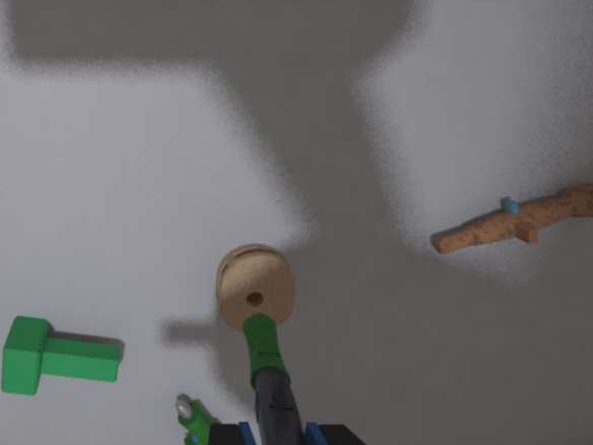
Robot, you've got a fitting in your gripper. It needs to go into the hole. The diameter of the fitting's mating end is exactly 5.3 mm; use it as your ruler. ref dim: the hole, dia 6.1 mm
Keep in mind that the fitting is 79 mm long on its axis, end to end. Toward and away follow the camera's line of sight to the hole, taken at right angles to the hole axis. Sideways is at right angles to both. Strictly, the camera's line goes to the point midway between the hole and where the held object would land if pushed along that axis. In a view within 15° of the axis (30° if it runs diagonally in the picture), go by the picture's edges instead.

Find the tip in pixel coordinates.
(257, 316)

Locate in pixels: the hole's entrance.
(254, 299)

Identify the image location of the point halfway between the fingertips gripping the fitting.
(272, 442)

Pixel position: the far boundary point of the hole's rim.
(257, 305)

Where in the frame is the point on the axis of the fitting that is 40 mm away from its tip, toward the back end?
(276, 409)

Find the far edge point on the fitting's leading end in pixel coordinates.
(259, 320)

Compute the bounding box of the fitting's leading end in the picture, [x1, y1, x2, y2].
[251, 311, 262, 321]

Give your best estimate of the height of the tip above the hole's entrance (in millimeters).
11.5 mm

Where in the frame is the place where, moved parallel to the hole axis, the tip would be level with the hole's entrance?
(248, 297)

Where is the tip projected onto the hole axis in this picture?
(264, 318)

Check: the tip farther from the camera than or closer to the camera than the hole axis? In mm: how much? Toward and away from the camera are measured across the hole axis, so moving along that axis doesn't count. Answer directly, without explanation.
Closer, 1.9 mm

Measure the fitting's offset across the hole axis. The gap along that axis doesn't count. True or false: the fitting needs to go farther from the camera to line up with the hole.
True

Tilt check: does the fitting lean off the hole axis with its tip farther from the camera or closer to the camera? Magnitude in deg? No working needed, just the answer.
Farther, 5°

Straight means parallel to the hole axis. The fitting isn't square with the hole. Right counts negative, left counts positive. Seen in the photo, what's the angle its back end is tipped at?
8°

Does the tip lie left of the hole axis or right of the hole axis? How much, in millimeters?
Left, 1.8 mm

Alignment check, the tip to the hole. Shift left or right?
Right
